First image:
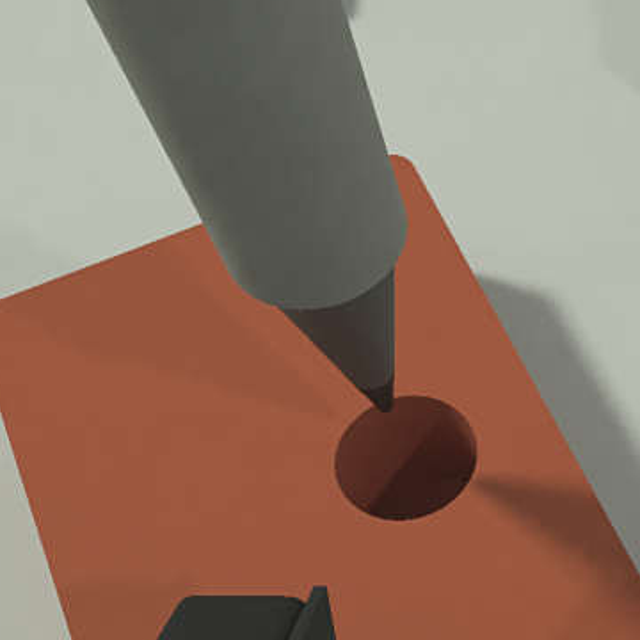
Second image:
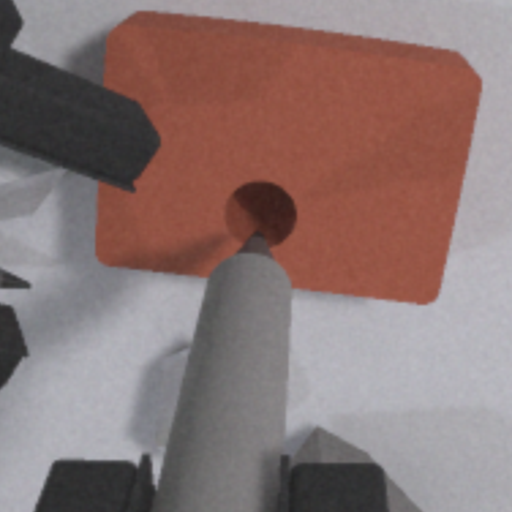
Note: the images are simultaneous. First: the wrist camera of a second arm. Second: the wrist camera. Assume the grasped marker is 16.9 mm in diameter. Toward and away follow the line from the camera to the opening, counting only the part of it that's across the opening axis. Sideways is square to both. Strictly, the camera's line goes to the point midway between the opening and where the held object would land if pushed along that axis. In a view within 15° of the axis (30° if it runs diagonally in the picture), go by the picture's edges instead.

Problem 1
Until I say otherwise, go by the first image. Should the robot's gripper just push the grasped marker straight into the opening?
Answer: Yes. It's lined up and straight, so push it straight in.
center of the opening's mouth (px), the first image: (406, 456)
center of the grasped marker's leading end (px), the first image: (386, 406)
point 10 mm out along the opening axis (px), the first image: (389, 415)
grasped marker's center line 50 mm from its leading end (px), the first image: (256, 89)
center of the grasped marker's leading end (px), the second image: (258, 233)
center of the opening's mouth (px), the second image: (260, 215)
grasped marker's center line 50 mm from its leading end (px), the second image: (242, 337)
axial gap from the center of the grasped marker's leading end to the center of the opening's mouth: 12 mm
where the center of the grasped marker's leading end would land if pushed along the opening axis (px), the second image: (260, 215)
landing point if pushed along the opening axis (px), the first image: (406, 456)
